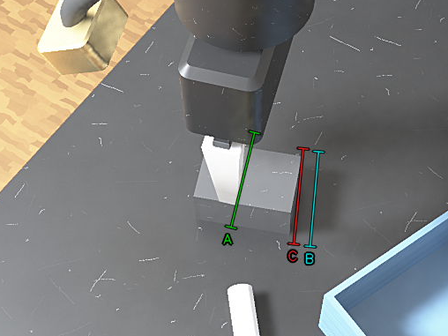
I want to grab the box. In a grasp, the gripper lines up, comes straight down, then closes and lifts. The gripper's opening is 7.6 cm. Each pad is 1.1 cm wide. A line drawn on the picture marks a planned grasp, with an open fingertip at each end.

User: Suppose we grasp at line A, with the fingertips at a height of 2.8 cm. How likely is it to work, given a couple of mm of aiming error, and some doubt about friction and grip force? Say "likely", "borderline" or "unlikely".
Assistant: likely
